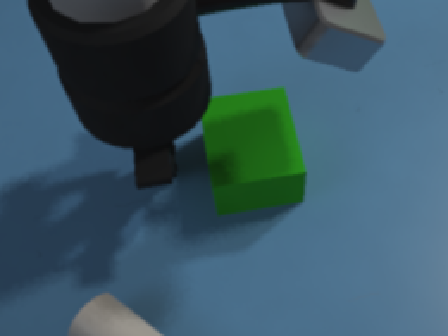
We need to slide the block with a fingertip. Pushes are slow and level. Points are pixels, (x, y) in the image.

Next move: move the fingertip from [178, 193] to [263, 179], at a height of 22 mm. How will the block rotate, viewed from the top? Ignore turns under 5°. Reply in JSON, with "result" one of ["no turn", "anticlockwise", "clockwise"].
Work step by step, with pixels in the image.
In the image, it goes mostly right.
The center of mass is at [251, 150].
The push's line passes below the center of mass.
Pushing right, below the center of mass, turns it counterclockwise.
Answer: {"result": "anticlockwise"}
